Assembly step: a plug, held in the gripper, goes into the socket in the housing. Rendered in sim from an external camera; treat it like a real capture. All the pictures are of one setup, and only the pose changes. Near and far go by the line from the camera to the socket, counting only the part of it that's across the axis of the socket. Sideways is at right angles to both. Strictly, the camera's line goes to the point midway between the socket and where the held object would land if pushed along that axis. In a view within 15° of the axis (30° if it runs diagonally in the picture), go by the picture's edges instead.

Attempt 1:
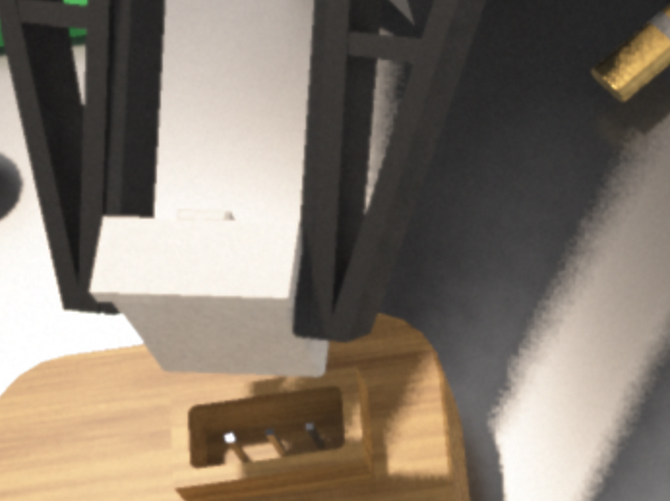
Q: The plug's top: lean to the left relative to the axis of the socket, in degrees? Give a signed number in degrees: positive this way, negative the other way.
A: 0

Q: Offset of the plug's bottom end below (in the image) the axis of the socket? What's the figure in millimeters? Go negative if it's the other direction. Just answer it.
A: -1

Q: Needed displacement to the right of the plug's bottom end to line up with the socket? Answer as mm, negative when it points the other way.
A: -3
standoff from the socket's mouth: 19 mm

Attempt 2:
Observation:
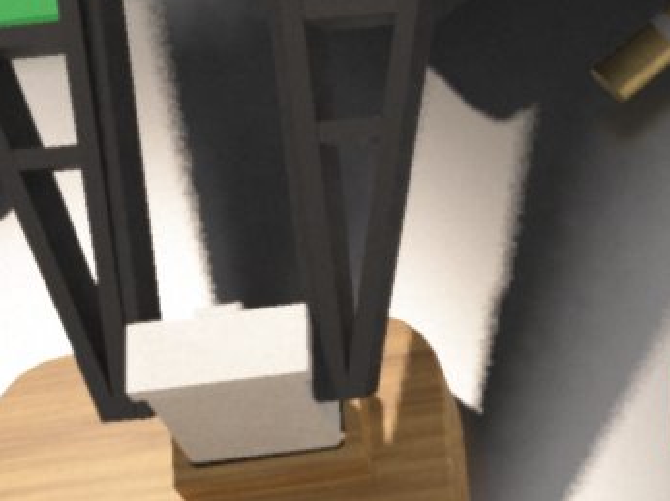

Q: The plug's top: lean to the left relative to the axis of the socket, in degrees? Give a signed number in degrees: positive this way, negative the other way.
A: 1

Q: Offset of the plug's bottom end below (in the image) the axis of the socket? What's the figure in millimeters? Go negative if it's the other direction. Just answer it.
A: 0
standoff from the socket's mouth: 0 mm

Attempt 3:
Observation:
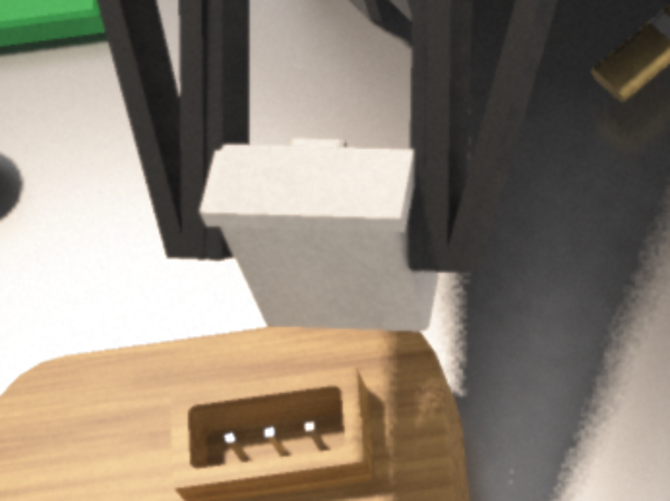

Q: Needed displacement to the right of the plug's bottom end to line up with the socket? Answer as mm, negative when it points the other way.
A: -13
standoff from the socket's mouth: 23 mm

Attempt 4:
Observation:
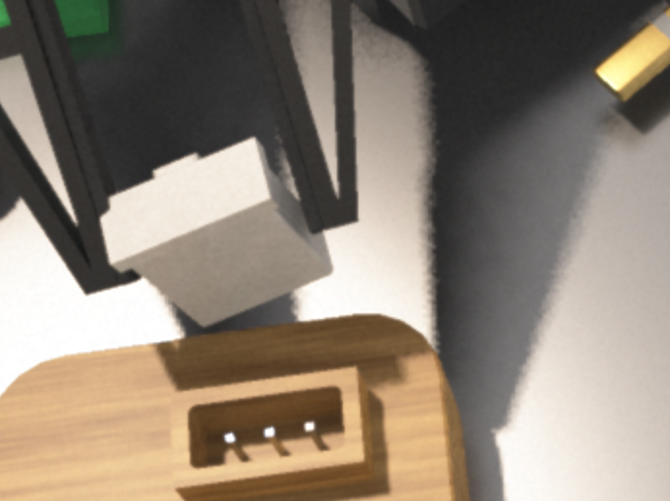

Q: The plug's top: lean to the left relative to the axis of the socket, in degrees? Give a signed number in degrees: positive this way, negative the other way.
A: 10

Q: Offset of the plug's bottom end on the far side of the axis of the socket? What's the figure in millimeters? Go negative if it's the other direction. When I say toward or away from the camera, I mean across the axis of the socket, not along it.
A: 15

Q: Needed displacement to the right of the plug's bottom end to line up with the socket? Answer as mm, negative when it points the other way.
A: -8
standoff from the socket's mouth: 2 mm

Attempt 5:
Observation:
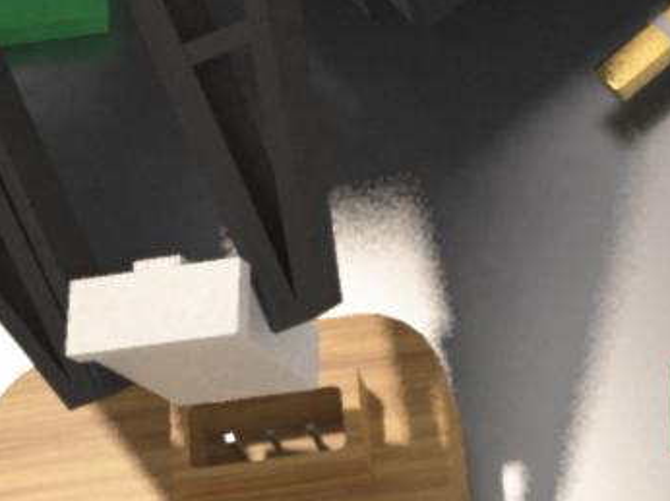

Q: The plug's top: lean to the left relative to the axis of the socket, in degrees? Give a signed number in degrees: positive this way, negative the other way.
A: 14

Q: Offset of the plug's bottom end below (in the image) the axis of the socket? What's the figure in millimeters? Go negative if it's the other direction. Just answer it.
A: -2

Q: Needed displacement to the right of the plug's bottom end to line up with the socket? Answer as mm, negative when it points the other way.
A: -1
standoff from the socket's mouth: 10 mm

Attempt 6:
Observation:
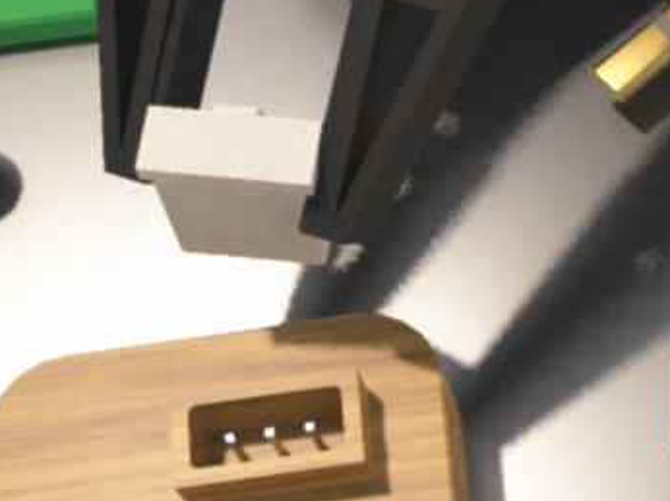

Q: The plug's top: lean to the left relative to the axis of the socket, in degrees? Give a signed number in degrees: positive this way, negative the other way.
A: -5

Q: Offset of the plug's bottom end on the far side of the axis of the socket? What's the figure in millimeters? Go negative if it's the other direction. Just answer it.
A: 20
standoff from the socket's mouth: 2 mm
